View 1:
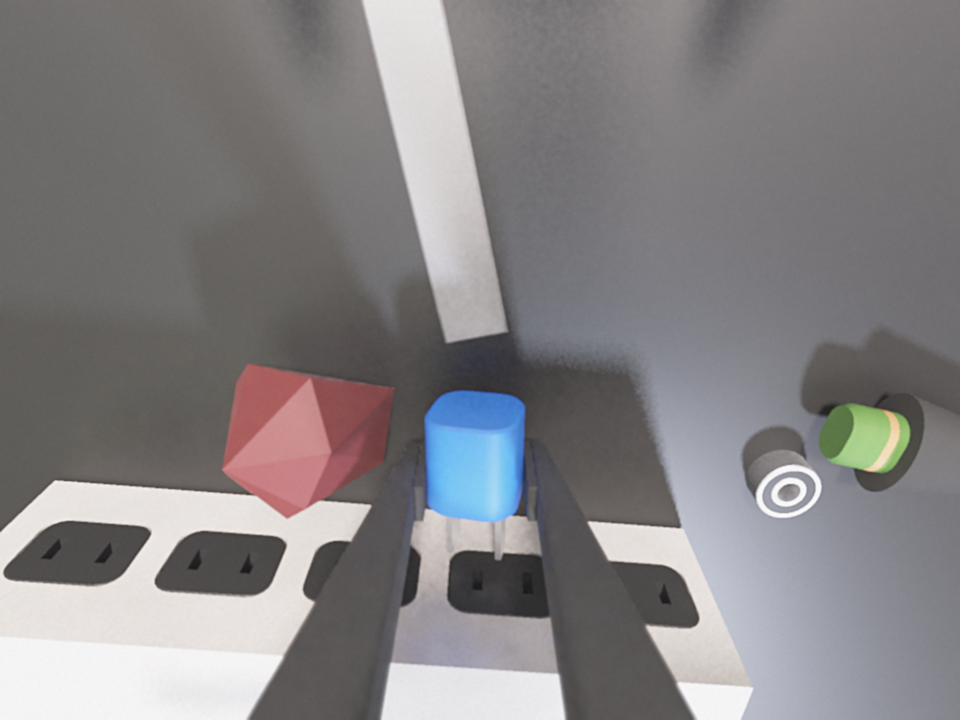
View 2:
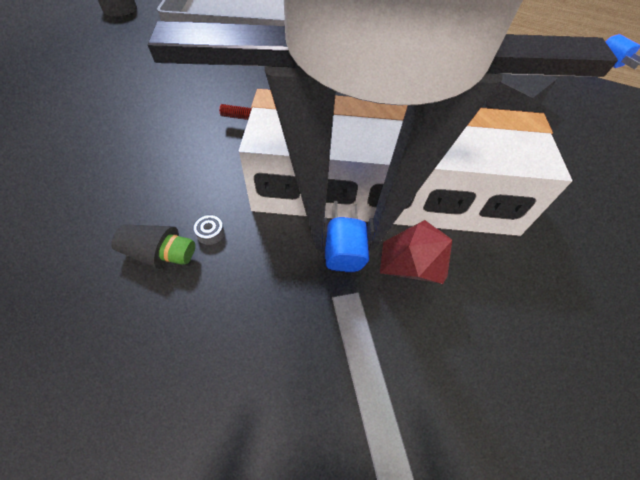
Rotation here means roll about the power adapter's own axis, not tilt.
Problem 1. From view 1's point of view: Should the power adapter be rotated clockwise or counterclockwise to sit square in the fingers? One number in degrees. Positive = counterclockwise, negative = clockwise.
13
